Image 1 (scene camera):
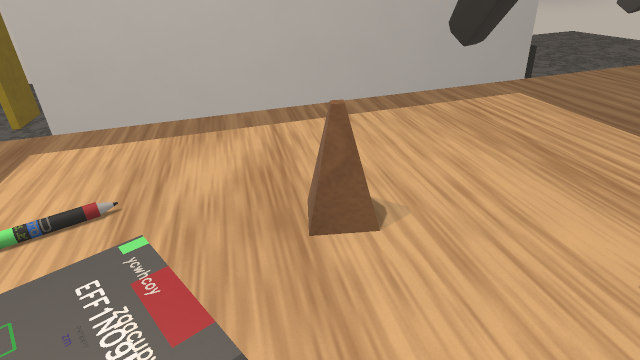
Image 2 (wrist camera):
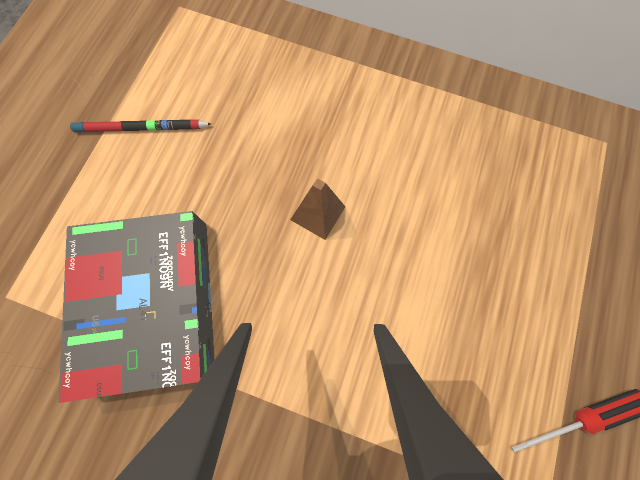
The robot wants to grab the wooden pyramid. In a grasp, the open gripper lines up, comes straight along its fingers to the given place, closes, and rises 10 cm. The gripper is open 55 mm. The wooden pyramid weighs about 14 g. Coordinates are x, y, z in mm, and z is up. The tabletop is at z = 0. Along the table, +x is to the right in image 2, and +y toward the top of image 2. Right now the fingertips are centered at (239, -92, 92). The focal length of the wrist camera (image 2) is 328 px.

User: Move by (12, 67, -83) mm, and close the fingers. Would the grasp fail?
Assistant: Yes
